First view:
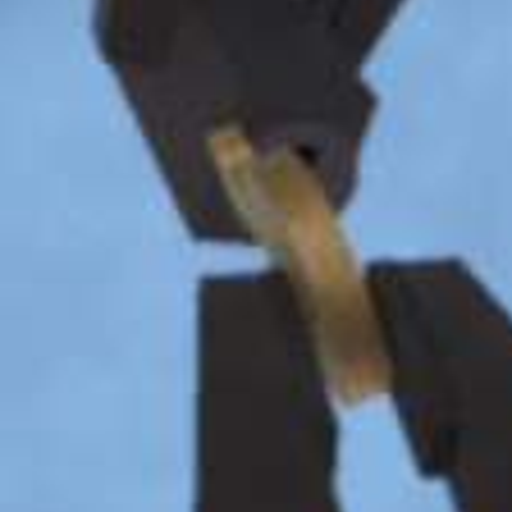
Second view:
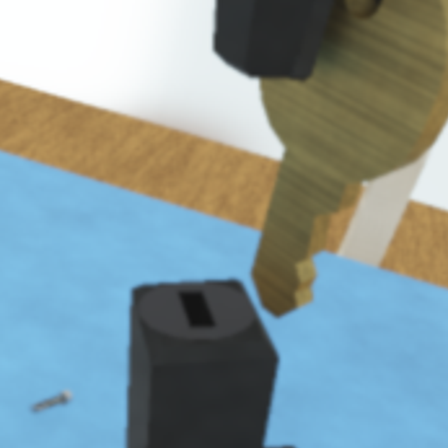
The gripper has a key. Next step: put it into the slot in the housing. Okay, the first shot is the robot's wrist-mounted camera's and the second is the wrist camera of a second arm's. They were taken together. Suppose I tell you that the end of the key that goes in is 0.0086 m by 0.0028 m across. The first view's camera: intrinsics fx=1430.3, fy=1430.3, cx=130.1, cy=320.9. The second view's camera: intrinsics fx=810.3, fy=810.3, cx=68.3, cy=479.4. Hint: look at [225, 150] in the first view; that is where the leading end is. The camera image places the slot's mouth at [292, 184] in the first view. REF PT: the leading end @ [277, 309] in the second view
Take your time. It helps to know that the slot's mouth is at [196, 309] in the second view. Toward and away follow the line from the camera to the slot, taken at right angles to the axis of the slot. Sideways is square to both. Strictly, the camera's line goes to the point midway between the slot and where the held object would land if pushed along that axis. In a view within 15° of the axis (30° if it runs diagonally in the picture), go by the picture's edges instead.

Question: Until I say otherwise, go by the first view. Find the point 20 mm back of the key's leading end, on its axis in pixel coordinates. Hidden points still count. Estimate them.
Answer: [283, 232]

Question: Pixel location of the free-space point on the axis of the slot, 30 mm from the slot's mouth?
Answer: [400, 362]

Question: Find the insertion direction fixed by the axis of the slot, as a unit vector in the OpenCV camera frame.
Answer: [-0.22, -0.59, 0.78]

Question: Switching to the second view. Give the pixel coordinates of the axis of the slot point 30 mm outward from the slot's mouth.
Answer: [221, 45]

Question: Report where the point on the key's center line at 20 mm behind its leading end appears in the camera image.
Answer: [327, 152]

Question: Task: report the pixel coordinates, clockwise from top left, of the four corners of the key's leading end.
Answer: [261, 307], [277, 299], [293, 311], [276, 319]

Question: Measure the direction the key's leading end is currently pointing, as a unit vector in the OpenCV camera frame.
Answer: [-0.06, 0.64, 0.76]

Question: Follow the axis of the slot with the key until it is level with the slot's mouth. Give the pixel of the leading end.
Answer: [275, 321]

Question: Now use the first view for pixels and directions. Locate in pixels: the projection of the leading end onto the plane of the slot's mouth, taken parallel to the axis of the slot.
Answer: [221, 141]

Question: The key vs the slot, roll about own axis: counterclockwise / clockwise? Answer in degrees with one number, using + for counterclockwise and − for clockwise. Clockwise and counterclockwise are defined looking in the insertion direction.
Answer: 32

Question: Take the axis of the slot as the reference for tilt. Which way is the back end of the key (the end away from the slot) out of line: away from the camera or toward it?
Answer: Toward it

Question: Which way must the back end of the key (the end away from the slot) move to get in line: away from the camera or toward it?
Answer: Away from the camera

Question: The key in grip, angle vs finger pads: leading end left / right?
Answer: left

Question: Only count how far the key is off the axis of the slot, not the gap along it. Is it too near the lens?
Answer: Yes

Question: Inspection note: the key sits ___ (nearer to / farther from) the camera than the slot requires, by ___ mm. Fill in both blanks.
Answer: Nearer to, 9.0 mm

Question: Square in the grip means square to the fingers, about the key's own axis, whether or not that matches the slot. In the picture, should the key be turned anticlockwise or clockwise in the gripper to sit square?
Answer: clockwise

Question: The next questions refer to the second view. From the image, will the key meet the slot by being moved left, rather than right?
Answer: Yes

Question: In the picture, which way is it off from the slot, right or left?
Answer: right
